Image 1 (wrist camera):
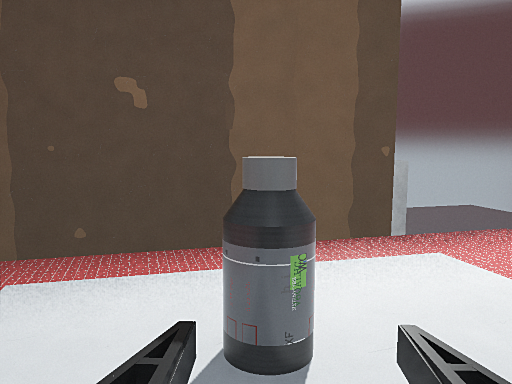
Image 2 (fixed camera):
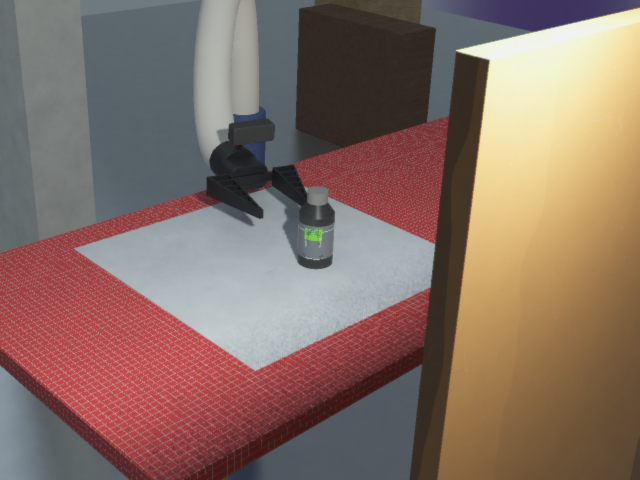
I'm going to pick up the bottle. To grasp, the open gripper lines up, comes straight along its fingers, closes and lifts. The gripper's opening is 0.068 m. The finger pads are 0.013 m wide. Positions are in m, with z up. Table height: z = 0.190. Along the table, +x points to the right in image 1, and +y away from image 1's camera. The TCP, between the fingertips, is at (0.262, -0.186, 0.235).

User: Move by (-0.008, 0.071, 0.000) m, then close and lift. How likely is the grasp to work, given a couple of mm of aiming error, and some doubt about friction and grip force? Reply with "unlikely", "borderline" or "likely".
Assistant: likely

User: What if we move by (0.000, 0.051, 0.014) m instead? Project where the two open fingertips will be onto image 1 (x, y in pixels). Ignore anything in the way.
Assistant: (212, 258) and (359, 260)

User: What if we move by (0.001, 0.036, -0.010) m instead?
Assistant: (211, 322) and (369, 325)

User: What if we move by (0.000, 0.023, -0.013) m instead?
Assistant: (206, 343) and (376, 346)

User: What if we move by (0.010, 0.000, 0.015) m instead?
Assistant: (226, 297) and (429, 300)

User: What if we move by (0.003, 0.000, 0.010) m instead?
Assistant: (203, 312) and (406, 316)
